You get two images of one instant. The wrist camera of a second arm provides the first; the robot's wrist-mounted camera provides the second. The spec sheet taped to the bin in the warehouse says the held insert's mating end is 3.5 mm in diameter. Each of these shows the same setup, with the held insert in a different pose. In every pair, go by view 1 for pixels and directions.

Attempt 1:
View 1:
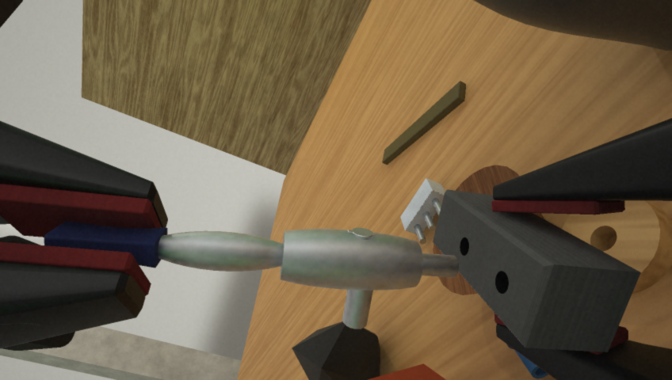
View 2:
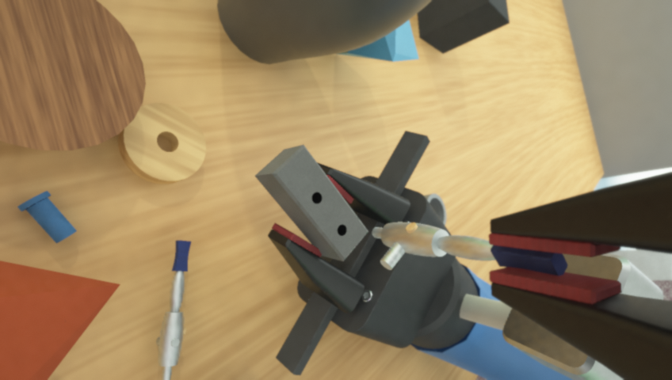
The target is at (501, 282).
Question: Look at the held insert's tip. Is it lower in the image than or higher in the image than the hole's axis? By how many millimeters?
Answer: Higher, 2.0 mm

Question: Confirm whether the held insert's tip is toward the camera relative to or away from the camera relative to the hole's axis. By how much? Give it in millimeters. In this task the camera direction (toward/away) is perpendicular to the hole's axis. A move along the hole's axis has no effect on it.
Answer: Toward, 5.1 mm
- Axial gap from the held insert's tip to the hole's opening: 11.8 mm

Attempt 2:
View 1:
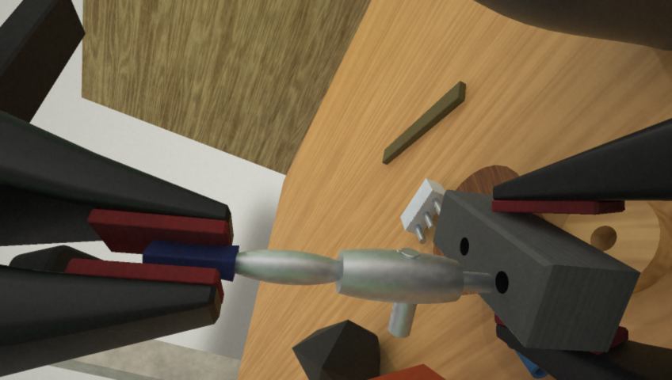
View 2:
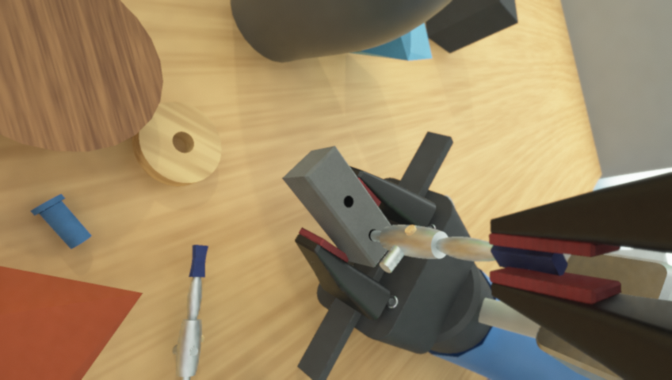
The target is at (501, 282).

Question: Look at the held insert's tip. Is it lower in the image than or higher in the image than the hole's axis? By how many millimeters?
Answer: Lower, 0.4 mm

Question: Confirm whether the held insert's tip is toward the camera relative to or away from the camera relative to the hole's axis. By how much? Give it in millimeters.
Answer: Away, 0.9 mm
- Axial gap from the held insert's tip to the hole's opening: 1.9 mm

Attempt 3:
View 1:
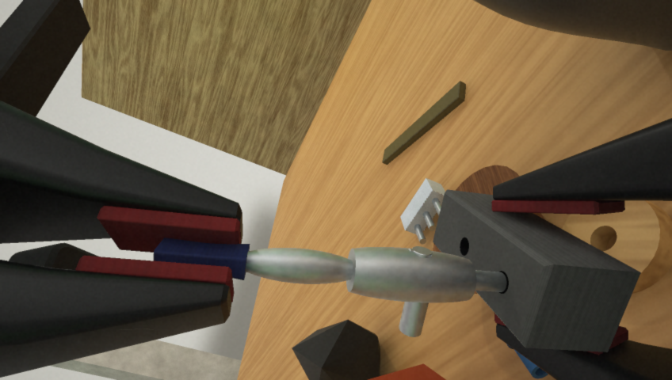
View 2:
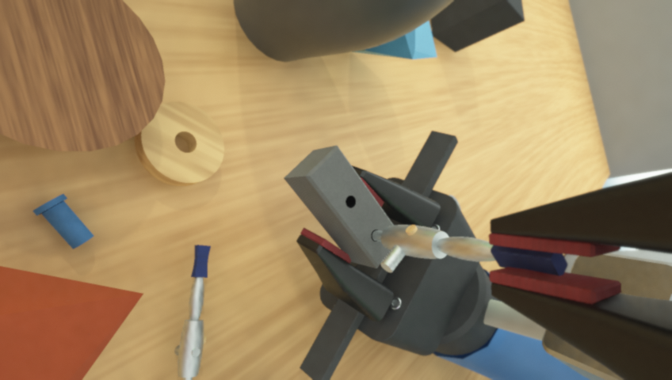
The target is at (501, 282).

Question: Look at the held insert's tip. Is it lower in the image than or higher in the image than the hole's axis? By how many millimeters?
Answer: 0.0 mm

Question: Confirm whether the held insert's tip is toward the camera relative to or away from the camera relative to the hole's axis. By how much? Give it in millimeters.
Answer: 0.0 mm
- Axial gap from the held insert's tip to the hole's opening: 0.1 mm

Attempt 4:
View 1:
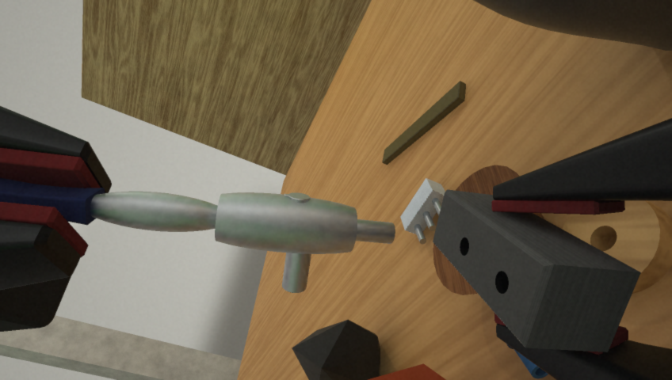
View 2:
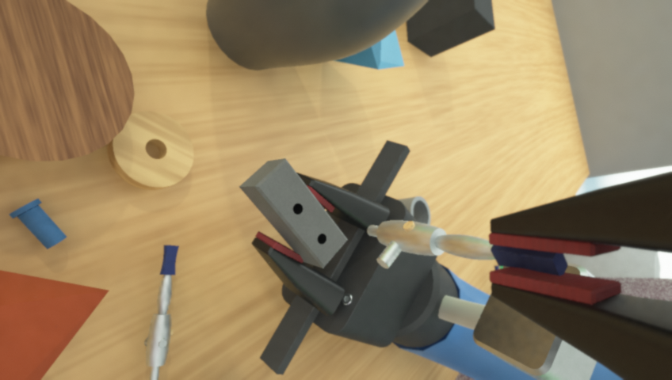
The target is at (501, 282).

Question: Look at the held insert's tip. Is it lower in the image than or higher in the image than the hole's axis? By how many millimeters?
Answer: Higher, 6.6 mm

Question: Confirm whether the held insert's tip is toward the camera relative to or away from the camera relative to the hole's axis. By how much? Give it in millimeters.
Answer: Toward, 2.8 mm
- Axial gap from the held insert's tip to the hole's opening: 21.8 mm

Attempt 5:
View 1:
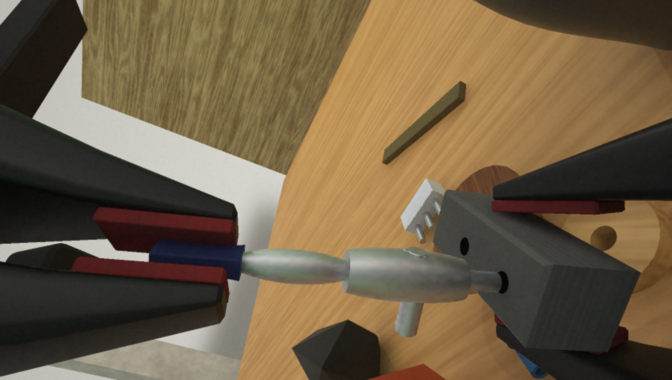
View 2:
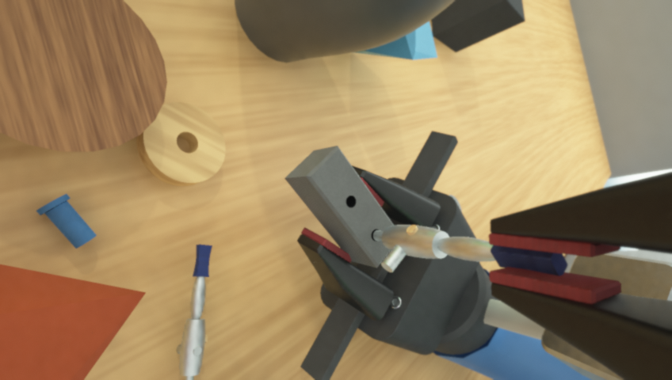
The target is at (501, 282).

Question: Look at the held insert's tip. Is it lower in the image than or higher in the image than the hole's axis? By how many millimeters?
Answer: Lower, 0.1 mm

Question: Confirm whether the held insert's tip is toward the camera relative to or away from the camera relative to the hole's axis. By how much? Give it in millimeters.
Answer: Away, 0.2 mm
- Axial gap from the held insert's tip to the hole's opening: 0.9 mm

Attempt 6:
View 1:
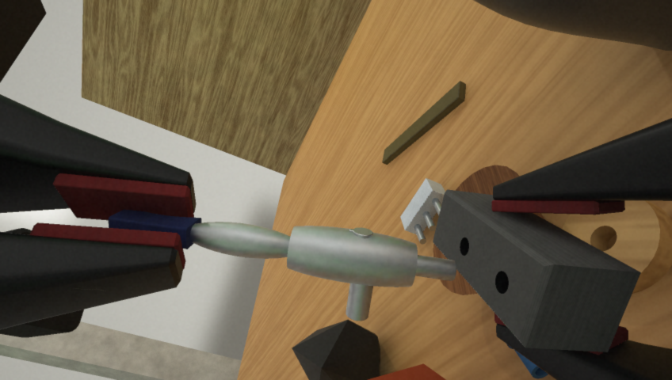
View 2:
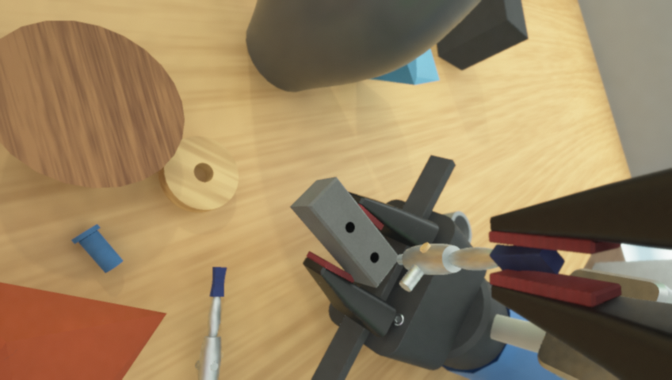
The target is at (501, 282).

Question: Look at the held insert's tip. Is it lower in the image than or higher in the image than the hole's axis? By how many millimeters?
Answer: Higher, 1.3 mm

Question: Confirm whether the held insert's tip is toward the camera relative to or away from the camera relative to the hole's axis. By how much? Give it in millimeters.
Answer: Toward, 2.9 mm
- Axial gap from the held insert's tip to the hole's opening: 10.7 mm
